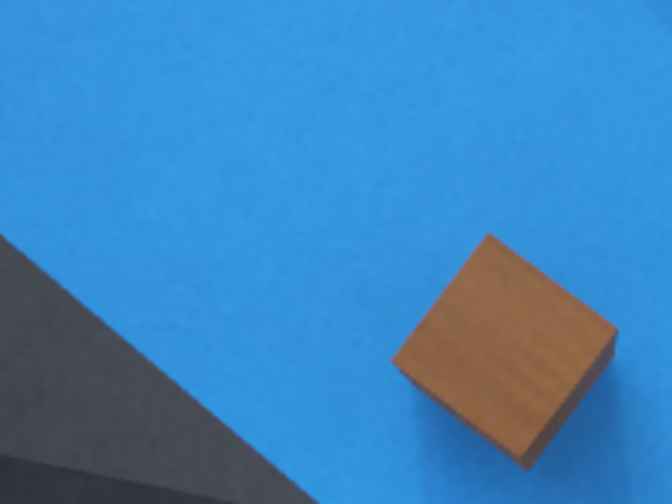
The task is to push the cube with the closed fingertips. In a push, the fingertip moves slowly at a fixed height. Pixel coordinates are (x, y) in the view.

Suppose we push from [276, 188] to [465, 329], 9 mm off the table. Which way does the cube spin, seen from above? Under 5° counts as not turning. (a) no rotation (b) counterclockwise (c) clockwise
a

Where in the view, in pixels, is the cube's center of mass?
[509, 359]
